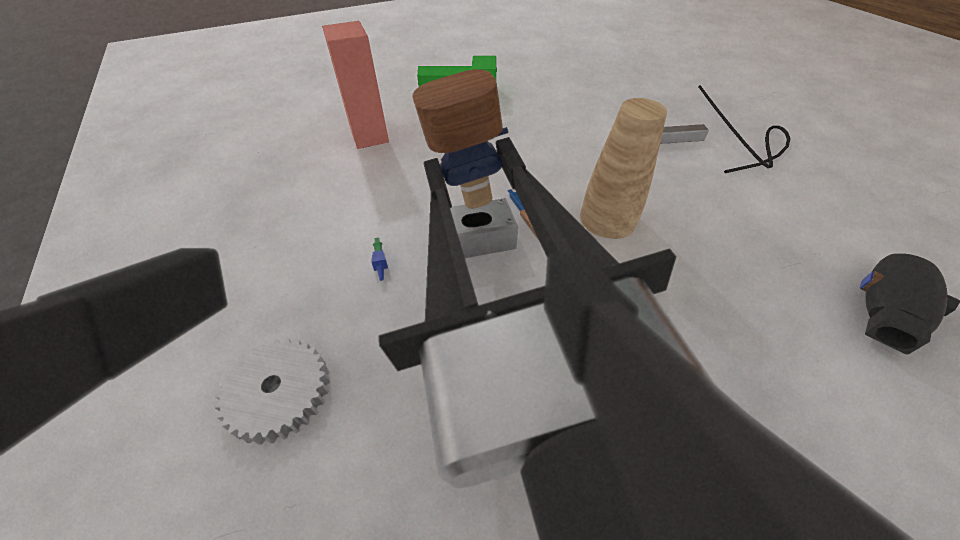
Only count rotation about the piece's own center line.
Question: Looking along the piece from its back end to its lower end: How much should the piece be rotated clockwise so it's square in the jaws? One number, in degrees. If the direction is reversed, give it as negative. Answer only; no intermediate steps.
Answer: +3
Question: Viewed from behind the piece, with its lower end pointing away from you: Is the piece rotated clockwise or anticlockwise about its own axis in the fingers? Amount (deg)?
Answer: anticlockwise, 3°
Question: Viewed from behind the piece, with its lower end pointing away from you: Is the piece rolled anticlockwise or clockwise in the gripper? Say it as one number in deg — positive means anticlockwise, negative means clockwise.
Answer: +3
